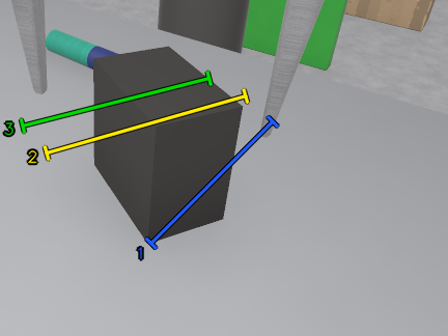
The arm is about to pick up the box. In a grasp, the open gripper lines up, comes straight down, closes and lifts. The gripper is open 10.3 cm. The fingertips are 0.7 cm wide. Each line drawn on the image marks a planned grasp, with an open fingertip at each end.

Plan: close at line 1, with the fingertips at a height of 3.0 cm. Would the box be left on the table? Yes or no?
Yes
